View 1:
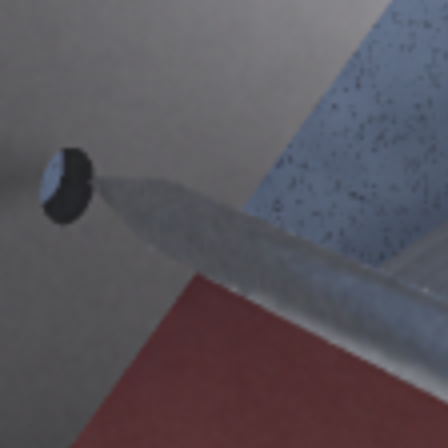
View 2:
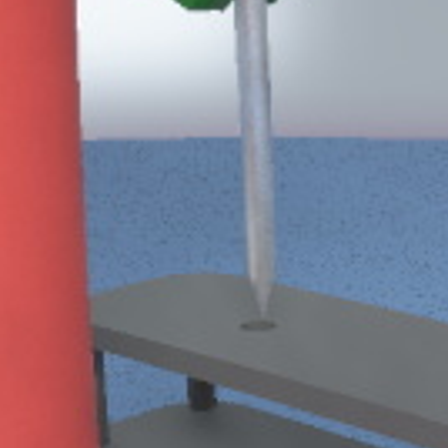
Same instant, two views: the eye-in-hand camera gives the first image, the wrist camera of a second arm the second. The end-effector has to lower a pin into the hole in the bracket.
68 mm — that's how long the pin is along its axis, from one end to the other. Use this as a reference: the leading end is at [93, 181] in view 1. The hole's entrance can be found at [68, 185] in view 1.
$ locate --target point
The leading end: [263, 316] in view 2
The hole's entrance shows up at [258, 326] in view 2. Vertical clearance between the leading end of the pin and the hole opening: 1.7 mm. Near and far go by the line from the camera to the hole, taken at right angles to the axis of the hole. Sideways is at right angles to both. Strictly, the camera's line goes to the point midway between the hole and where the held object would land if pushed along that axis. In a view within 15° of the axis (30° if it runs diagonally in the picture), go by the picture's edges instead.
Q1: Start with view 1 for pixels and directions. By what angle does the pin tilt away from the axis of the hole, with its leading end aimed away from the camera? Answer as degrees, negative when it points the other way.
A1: 0

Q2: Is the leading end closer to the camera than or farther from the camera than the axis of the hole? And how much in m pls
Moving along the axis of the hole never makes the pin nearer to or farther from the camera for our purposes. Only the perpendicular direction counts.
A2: 0.0007 m farther

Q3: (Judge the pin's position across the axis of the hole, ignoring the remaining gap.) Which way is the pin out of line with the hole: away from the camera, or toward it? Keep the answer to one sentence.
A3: It is out of line away from the camera.
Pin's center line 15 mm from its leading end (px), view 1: [247, 254]
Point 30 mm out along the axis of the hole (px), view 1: [423, 360]
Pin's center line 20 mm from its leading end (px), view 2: [258, 184]
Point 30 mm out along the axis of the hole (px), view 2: [250, 127]
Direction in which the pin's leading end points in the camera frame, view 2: [0.06, 0.90, 0.43]
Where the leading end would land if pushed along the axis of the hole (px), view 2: [263, 327]
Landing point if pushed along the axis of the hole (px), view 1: [78, 174]

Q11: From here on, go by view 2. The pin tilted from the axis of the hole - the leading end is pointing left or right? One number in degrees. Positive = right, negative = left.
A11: 0
